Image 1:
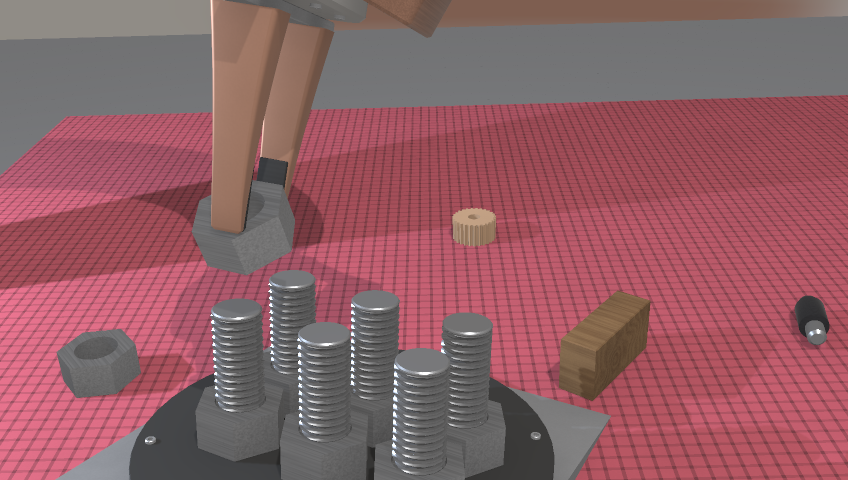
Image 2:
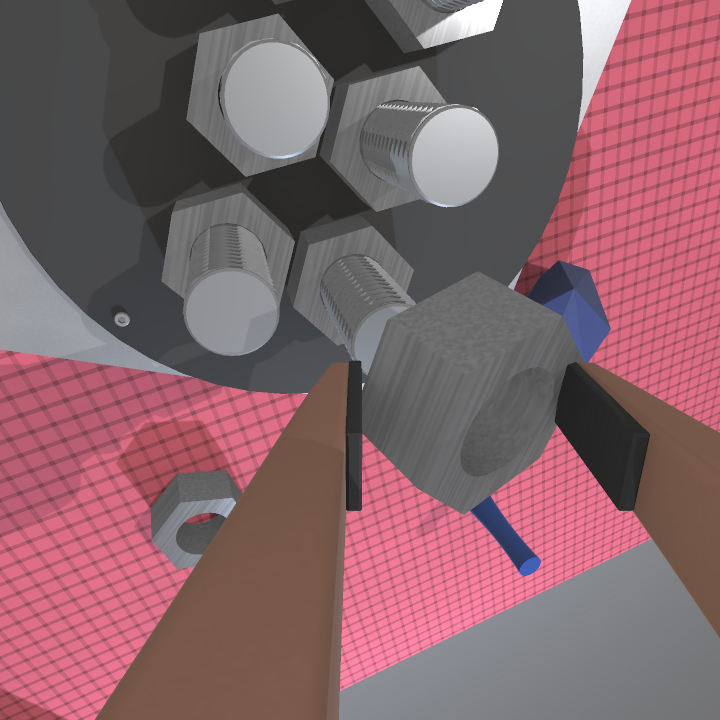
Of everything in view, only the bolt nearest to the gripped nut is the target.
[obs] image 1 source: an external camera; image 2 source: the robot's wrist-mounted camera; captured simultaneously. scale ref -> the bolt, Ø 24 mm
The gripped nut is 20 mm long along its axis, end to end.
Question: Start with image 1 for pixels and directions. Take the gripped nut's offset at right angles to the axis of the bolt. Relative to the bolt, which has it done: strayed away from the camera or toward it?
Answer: toward

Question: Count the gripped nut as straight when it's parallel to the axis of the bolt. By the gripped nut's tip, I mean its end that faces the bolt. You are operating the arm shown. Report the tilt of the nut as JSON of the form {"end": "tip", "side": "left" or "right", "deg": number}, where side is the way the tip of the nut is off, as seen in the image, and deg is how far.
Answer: {"end": "tip", "side": "right", "deg": 16}

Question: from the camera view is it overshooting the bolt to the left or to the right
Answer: to the right

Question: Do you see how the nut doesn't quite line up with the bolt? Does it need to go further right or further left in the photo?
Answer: It needs to go further left.

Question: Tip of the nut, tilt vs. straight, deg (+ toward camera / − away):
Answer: -17°

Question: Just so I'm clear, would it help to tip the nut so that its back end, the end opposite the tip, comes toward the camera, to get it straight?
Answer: No

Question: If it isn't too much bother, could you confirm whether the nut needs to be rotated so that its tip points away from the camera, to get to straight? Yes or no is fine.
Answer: No
